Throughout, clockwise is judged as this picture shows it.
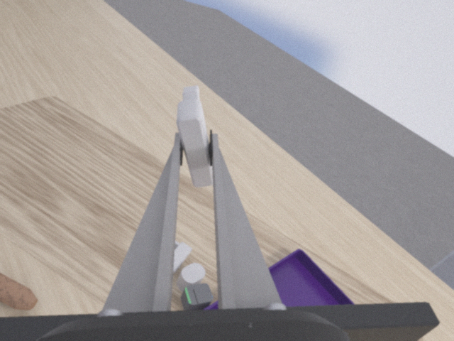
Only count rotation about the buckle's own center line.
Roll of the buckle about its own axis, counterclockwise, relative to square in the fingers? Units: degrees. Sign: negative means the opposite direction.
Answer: 11
